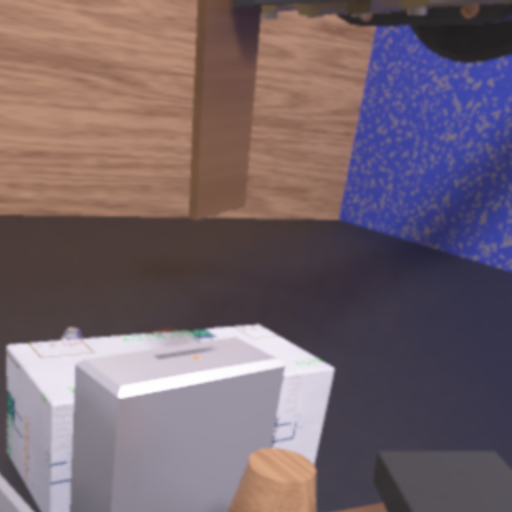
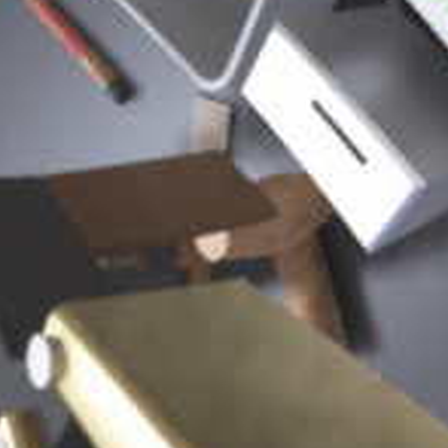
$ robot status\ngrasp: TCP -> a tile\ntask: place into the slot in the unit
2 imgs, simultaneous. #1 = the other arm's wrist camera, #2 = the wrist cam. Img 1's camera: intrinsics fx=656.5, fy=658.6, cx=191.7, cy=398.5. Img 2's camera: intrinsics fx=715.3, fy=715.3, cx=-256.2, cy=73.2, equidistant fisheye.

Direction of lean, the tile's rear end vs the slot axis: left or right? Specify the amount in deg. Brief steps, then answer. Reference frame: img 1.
Tip at [217, 212]
30 mm back along its center line: [226, 80]
If it were straight, that would be at [233, 80]
The difference has a component of 7.7 px left
At about 4.33 px/mm, that's 7.7 / 4.33 = 1.8 mm
Its rear end leans asin(1.8 / 30) = 3° that way, so its tip points right
Answer: 3° left
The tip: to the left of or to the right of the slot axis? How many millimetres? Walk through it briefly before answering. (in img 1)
Tip at [217, 212], slot at [187, 352]
Gap along the axis ≈ 37.1 mm
Pushed straight in, it lands at [201, 350]
Its miss has a component of 13.6 px right
Scale that way ≈ 3.66 px/mm
Offset = 13.6 / 3.66 = 3.7 mm
Answer: 3.7 mm right
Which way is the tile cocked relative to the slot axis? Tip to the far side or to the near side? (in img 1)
far side
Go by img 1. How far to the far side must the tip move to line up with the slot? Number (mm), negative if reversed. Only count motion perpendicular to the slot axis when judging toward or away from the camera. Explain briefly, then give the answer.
Img 1: tip at [217, 212], slot at [187, 352]
Img 2: tip at [246, 182], slot at [338, 131]
Let g be the gap along the axis, d the offset away from img 1's camera, and s the offset to the right in img 1
s ≈ 3.7 mm
In img 1 it looks 35.8 mm out along the axis: 0.94 g + 0.35 d = 35.8
In img 2 it looks 19.5 mm out along the axis: 0.58 g - 0.81 d + 0.07 s = 19.5
Solving: g = 37.1 mm, d = 2.8 mm
Answer: -2.8
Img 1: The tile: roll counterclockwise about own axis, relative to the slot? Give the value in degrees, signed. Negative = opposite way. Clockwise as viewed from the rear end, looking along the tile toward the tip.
14
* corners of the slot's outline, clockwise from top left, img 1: [152, 355], [213, 346], [220, 349], [158, 359]
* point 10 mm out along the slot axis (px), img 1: [191, 317]
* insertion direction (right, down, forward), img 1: [-0.11, 0.90, 0.41]
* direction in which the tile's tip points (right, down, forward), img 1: [-0.04, 0.86, 0.51]
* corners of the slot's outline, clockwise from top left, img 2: [314, 95], [370, 160], [363, 170], [308, 105]
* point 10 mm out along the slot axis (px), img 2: [313, 139]
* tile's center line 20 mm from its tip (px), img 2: [162, 198]
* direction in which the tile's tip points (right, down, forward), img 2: [1.00, -0.08, 0.02]
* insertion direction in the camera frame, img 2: [0.98, -0.12, 0.14]
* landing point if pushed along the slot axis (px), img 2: [351, 147]
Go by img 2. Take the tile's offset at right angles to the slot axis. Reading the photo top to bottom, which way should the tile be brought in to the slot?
Toward the top
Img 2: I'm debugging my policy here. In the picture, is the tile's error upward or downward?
Downward
